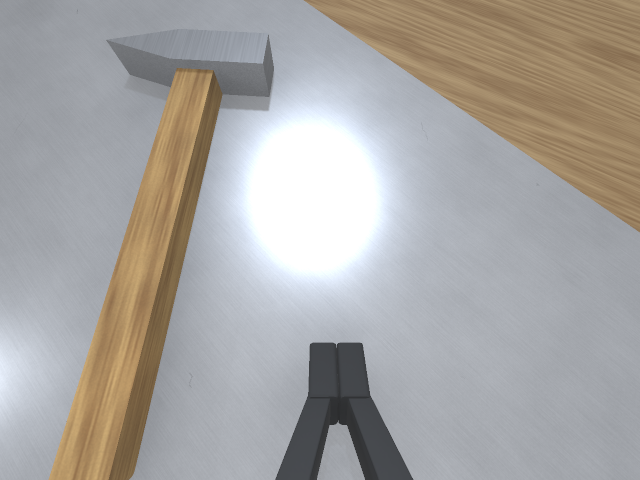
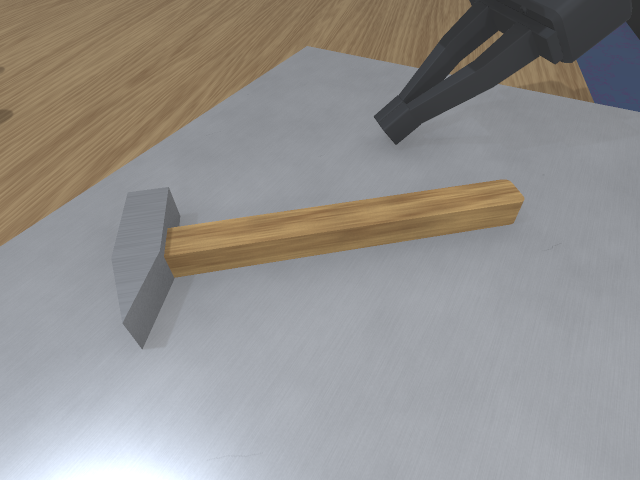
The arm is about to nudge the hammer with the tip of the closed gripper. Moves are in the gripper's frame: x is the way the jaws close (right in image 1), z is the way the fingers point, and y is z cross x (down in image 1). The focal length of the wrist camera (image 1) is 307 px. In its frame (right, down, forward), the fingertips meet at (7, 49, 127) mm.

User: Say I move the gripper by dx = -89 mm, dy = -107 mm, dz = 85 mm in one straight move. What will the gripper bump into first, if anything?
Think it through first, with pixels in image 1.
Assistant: Path of the gripper's tip: (335, 357) to (141, 54)
Height above the table: 11 mm to 43 mm
Nothing is in the way.
Answer: Nothing

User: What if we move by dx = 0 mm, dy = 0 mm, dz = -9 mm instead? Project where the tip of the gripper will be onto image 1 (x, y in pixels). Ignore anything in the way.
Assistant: (336, 375)

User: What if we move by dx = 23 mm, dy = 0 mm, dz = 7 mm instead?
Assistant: (389, 343)

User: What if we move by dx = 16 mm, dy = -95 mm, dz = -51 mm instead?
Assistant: (522, 193)

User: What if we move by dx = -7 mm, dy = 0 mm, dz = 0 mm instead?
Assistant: (320, 357)

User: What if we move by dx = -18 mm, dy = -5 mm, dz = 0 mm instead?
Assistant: (291, 349)

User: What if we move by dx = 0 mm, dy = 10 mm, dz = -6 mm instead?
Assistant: (335, 384)
